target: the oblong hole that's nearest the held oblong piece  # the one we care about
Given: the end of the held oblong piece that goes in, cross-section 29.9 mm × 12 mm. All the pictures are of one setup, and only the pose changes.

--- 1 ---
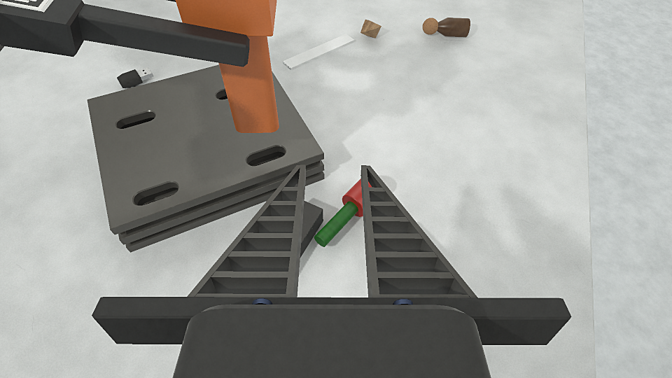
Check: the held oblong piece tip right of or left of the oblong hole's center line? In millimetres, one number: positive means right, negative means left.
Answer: -2.2

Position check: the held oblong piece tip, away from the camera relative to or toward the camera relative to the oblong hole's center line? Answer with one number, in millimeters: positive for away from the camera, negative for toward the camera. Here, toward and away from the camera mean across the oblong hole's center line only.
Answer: -0.5

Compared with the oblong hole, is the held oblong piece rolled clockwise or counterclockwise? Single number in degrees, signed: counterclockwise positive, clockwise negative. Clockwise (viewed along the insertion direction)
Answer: -24

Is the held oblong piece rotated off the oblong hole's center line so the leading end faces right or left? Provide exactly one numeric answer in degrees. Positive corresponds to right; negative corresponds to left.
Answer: 0
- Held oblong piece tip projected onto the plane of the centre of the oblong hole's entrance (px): (263, 156)
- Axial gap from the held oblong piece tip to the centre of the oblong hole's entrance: 29.6 mm

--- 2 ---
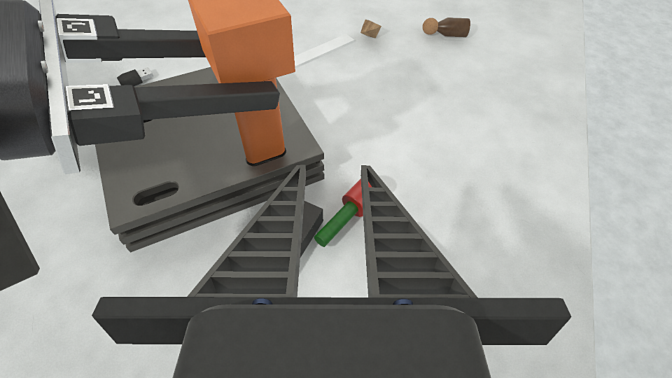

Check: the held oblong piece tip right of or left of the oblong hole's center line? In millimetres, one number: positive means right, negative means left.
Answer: 0.0

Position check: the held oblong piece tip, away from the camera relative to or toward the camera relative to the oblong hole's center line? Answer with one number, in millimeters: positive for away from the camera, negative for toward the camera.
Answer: 0.0

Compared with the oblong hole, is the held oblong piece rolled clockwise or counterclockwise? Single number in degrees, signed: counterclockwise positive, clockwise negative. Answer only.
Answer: 0

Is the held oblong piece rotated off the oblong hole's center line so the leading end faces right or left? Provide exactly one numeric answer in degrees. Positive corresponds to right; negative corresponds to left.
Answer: 0
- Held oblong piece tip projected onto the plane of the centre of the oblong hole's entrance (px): (266, 155)
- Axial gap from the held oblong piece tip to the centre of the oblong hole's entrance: 1.0 mm

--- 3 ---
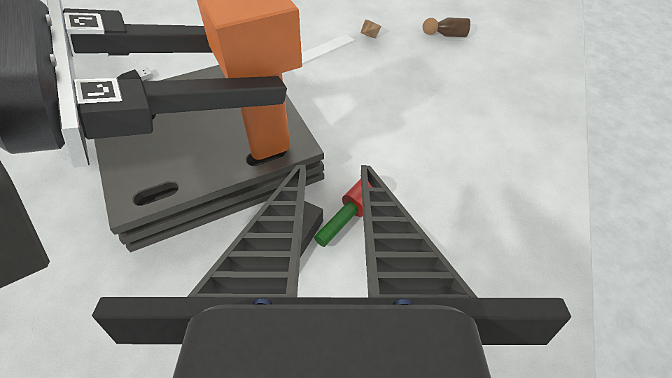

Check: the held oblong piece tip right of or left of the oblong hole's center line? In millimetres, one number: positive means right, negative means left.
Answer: 4.3

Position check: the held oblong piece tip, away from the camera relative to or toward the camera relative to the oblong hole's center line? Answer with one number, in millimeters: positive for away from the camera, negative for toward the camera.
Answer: 1.0

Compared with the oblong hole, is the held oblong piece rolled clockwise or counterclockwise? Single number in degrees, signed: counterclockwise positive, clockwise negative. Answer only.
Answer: 0

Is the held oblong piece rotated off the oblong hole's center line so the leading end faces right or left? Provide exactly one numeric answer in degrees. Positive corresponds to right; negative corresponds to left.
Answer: 0
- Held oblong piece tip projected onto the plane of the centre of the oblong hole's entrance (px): (271, 153)
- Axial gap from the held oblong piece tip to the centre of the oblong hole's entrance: 3.0 mm

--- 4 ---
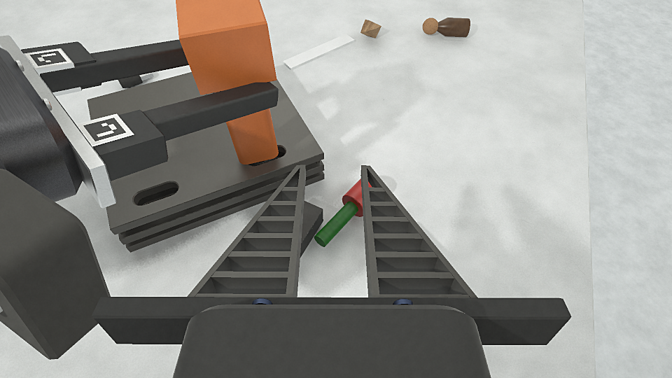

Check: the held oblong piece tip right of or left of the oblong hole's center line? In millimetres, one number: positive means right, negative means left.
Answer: -5.4

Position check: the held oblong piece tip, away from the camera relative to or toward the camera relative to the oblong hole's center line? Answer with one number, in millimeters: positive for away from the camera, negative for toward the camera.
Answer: -0.8

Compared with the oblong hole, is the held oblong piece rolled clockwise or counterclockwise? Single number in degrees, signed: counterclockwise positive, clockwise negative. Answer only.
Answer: -10

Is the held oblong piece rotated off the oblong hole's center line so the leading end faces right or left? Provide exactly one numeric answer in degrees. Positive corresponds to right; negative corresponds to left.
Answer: 2
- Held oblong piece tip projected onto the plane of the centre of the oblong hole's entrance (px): (259, 157)
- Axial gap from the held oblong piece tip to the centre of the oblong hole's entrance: 0.6 mm

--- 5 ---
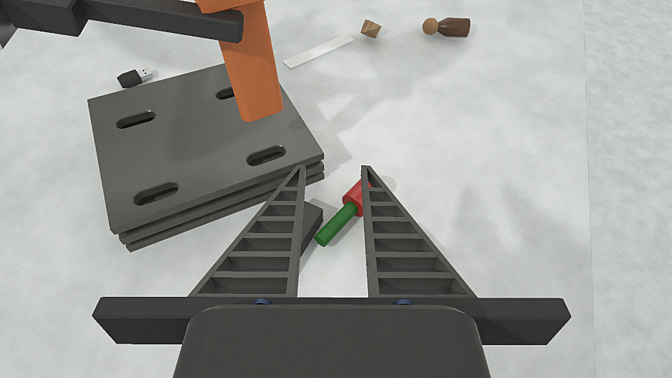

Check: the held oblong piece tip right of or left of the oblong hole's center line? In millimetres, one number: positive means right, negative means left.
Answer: 3.2

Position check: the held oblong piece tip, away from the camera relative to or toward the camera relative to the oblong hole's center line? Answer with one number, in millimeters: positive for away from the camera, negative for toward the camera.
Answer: 4.9

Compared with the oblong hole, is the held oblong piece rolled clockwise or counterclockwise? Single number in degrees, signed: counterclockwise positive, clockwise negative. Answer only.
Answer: 0

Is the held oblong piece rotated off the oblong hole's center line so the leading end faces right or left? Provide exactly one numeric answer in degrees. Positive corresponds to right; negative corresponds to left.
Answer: 3
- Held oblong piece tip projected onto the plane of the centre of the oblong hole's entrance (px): (269, 149)
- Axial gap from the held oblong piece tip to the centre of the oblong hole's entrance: 37.3 mm

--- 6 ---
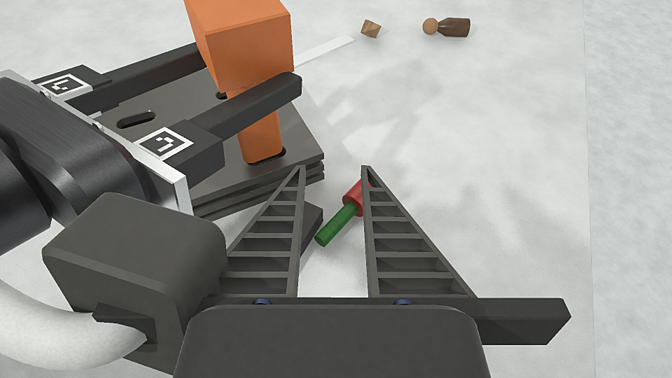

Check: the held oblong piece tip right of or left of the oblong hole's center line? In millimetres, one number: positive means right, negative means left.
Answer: -2.0

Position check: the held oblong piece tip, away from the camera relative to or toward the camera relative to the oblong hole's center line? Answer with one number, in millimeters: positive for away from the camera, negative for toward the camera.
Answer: -2.7

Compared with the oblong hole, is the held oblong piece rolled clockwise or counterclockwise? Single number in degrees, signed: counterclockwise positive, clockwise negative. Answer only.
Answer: 1

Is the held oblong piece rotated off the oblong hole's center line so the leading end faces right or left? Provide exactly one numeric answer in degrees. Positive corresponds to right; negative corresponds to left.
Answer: 0
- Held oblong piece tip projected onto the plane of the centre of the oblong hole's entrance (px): (263, 158)
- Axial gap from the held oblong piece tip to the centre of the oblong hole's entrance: 5.2 mm

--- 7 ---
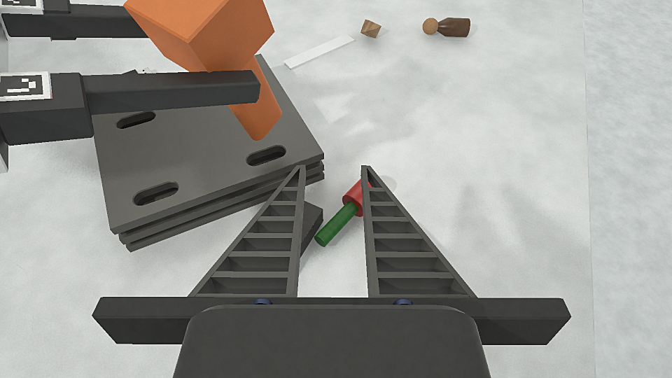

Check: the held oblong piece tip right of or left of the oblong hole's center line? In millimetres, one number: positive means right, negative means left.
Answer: 4.2

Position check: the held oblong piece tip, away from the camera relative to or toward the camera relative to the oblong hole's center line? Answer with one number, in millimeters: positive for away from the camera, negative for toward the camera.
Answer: 6.0

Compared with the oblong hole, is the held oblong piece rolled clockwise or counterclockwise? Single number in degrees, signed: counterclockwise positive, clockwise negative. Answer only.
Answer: 27

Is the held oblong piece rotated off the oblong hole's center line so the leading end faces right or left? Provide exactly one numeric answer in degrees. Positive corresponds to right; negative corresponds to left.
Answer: 12
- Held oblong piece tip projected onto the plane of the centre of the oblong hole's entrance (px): (270, 148)
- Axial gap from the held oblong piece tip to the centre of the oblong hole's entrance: 25.4 mm

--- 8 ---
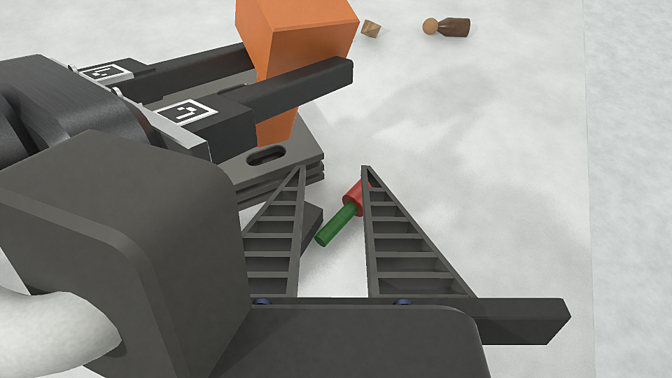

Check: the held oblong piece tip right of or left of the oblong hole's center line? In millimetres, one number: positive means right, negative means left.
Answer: 4.9

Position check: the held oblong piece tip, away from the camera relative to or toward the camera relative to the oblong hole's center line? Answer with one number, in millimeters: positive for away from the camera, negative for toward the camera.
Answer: -5.4

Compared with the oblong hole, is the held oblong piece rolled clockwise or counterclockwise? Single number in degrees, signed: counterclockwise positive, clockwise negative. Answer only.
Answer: 1

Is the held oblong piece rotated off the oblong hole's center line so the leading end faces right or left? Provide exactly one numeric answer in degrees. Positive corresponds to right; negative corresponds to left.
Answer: -12
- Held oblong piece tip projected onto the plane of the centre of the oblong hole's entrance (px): (273, 159)
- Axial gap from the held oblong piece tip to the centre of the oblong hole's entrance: 23.2 mm
